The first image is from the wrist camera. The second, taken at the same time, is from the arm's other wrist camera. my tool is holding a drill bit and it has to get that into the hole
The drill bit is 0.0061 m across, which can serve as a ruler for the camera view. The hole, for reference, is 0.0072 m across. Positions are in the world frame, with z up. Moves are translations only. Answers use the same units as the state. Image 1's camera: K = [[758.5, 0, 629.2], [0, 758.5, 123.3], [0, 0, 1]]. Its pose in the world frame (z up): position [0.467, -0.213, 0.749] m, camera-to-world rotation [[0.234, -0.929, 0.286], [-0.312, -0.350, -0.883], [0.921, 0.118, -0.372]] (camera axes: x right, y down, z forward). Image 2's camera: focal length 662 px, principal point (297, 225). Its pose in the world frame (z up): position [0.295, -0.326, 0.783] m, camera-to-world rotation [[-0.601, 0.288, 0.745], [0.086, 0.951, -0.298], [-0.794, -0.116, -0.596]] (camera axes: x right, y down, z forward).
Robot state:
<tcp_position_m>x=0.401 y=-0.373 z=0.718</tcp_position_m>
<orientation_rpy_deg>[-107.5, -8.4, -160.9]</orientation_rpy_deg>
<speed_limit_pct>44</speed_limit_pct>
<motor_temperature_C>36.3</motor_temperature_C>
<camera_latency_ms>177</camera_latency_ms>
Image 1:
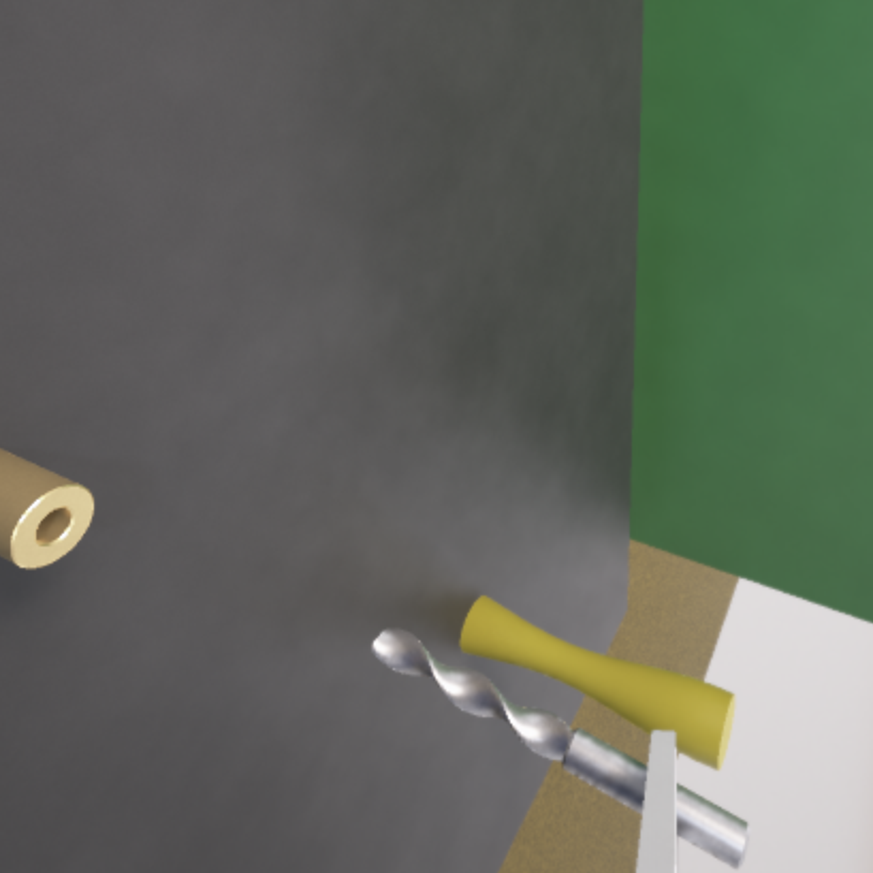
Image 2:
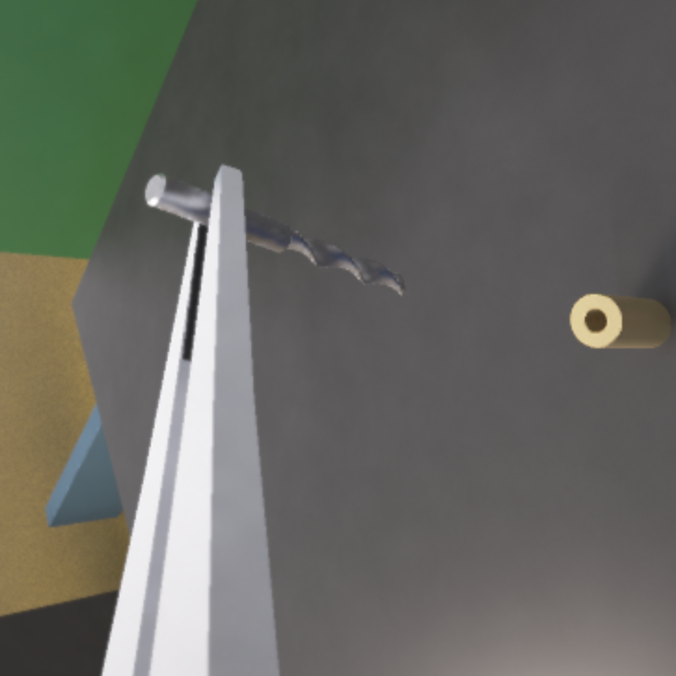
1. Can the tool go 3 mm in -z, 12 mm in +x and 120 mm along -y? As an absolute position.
x=0.413 y=-0.493 z=0.715
